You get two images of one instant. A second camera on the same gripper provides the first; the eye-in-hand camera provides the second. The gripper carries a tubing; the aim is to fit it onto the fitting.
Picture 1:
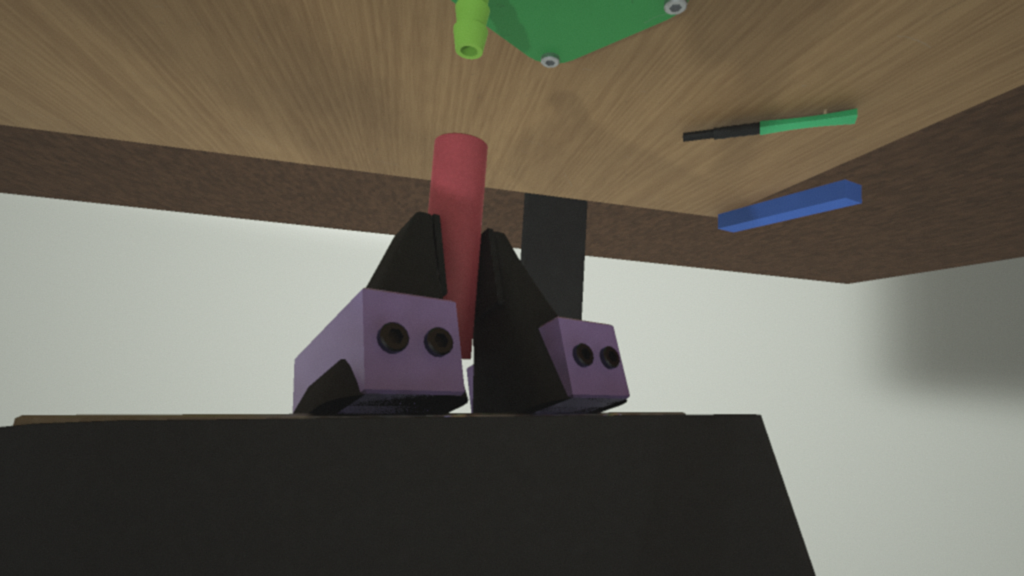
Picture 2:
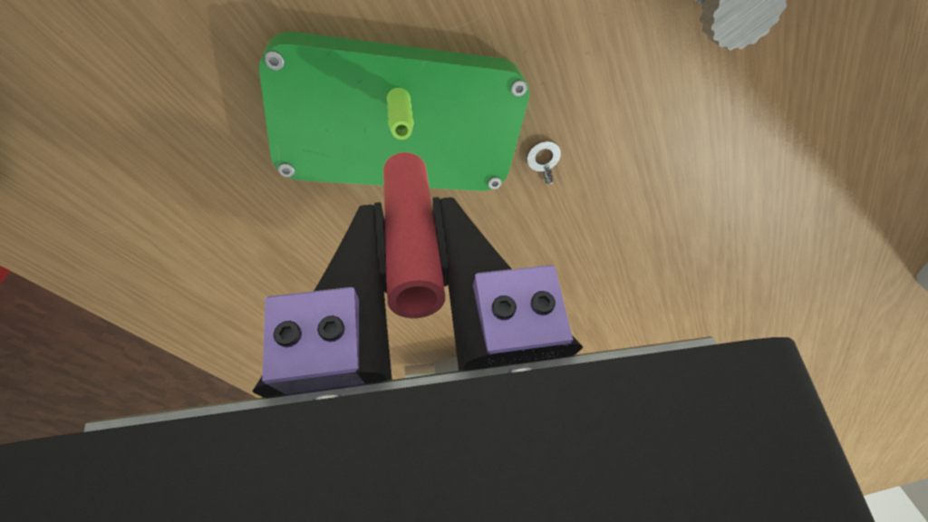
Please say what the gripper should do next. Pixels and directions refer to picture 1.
It's lined up and straight, so slide it straight on.
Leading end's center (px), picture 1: (461, 143)
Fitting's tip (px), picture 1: (469, 51)
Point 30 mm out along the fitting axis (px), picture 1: (459, 167)
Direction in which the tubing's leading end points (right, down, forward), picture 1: [0.07, -0.99, 0.14]
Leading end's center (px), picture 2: (404, 170)
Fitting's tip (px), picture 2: (401, 130)
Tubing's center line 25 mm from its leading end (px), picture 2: (409, 224)
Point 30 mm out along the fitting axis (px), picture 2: (406, 182)
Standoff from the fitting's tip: 24.0 mm
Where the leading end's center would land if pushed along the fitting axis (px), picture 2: (401, 130)
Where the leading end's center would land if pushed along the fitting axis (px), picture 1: (469, 51)
